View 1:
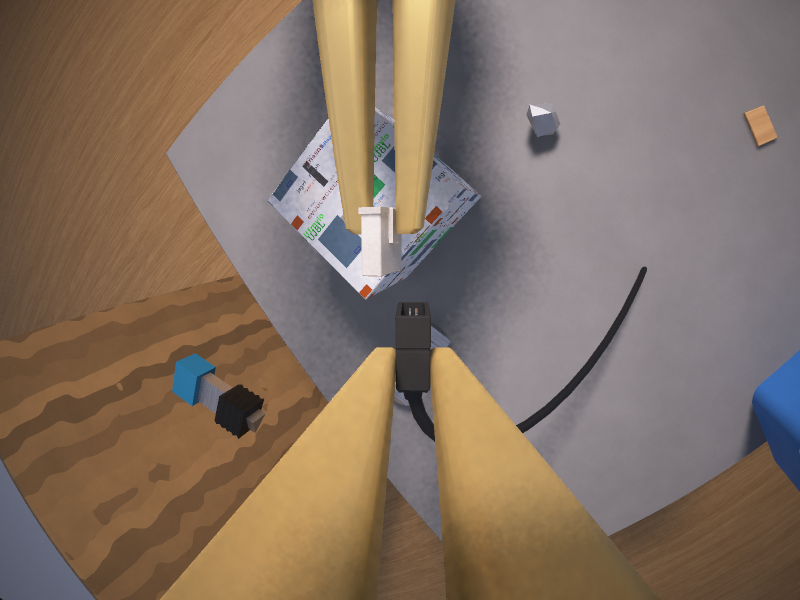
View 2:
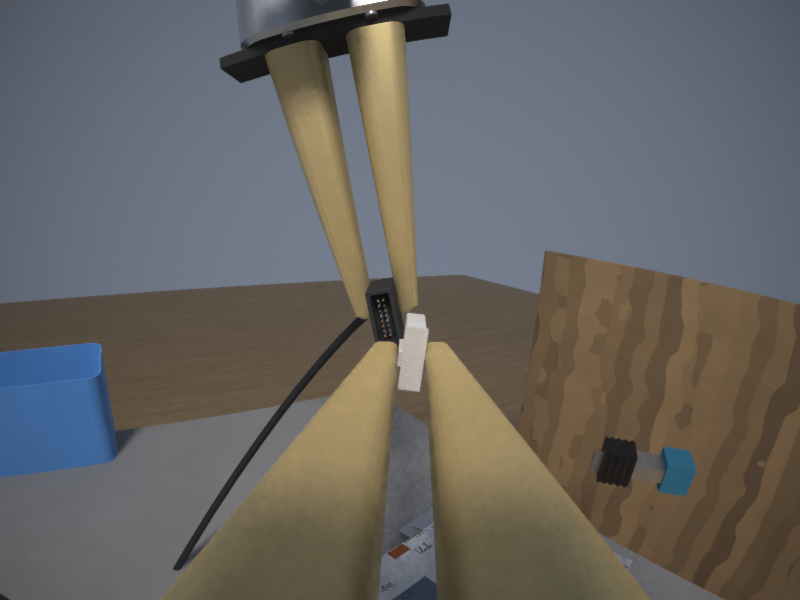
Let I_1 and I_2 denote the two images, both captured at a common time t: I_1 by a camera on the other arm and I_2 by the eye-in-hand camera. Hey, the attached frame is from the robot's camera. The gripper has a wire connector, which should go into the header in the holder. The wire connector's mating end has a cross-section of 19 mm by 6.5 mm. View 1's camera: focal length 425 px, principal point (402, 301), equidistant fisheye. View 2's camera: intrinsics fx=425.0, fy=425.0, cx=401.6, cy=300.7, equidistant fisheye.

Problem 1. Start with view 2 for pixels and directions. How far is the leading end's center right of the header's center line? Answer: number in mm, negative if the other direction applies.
11.1
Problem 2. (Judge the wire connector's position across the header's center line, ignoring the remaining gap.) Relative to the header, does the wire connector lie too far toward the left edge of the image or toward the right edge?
It lies too far toward the right edge.
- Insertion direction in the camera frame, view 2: [0.02, -0.23, 0.97]
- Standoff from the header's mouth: 10.5 mm
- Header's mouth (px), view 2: (384, 319)
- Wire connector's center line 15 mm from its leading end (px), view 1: (382, 226)
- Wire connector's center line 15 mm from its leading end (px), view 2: (412, 354)
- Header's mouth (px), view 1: (413, 308)
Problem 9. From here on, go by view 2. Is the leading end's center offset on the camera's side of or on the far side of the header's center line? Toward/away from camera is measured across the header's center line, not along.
Far side
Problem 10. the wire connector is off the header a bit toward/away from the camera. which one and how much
away, 3.1 mm
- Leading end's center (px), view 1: (382, 272)
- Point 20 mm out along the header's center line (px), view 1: (413, 244)
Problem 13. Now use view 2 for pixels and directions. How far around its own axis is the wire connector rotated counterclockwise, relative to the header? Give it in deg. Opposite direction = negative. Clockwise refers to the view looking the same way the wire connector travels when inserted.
-18
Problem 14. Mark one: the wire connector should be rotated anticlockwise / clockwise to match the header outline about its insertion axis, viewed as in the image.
anticlockwise
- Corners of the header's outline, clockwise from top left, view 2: (369, 295), (388, 292), (398, 342), (379, 345)
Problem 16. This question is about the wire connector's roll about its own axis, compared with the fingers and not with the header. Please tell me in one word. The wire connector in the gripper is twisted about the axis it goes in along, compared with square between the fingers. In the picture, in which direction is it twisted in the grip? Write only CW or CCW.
CW
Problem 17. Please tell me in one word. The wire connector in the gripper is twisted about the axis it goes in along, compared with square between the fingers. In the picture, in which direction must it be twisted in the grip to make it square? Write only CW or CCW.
CCW
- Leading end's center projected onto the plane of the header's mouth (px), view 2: (412, 330)
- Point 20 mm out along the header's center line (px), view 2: (380, 336)
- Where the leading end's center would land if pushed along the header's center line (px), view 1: (383, 304)
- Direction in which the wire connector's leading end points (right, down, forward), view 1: [0.01, 0.98, 0.18]
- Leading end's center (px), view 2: (412, 339)
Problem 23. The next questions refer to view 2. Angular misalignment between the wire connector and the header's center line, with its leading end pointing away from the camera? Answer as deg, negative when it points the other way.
0
